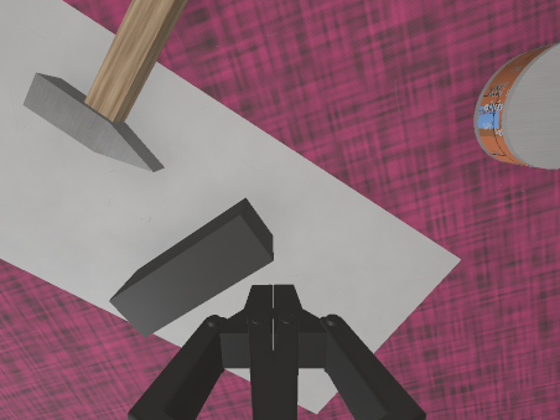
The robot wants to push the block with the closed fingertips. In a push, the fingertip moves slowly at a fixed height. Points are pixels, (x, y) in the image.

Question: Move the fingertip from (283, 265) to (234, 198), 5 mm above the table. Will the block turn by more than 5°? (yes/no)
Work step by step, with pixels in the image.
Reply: In the image, it goes mostly up.
The center of mass is at (196, 265). Projected to the push's height, it's at (202, 255).
The push's line passes right of the center of mass.
Pushing up, right of the center of mass, turns it counterclockwise.
Answer: yes
